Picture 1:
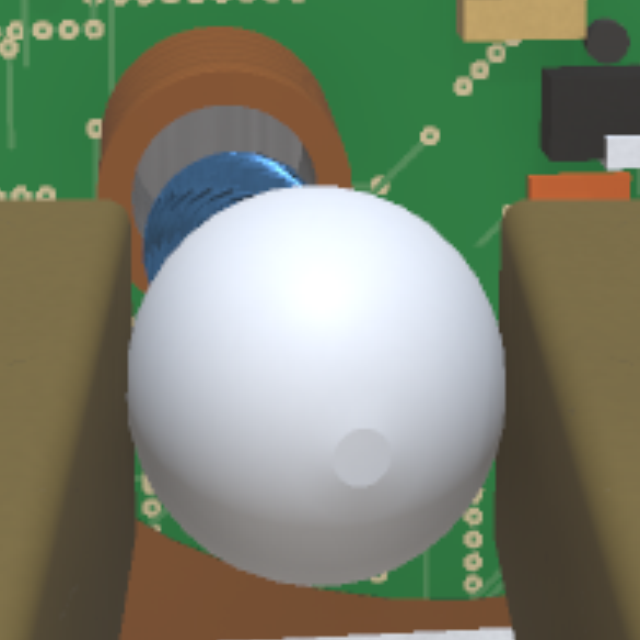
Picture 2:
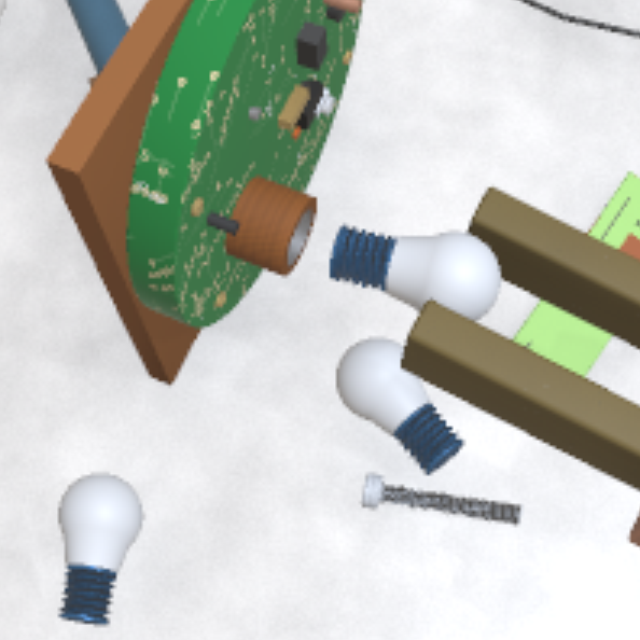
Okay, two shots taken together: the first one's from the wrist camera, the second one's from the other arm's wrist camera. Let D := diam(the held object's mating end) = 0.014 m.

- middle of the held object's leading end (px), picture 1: (231, 238)
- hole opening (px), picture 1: (225, 196)
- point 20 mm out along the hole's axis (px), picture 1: (239, 291)
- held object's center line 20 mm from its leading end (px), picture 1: (286, 330)
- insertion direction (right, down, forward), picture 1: [-0.08, -0.14, 0.99]
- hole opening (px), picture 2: (299, 237)
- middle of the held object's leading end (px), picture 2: (336, 251)
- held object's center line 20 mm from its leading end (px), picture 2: (417, 270)
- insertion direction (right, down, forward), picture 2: [-0.91, -0.36, 0.22]
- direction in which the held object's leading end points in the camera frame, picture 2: [-0.95, -0.23, 0.23]
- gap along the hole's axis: 9.7 mm
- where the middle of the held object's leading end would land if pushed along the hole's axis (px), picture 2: (299, 237)
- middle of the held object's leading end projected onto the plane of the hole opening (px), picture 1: (225, 195)
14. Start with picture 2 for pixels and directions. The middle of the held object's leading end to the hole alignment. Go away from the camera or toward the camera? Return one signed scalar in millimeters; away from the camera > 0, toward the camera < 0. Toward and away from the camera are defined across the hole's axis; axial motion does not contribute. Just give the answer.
0.0
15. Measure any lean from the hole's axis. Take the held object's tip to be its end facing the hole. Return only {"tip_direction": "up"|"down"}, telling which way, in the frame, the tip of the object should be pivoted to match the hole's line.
{"tip_direction": "up"}
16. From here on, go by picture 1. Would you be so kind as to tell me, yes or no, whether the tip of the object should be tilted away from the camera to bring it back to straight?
No
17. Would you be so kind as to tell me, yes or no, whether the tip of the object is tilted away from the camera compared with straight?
Yes
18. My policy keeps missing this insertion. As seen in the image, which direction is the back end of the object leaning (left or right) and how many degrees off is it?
Right, 7 degrees
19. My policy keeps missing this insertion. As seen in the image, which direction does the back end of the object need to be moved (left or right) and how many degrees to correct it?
Left, 7 degrees
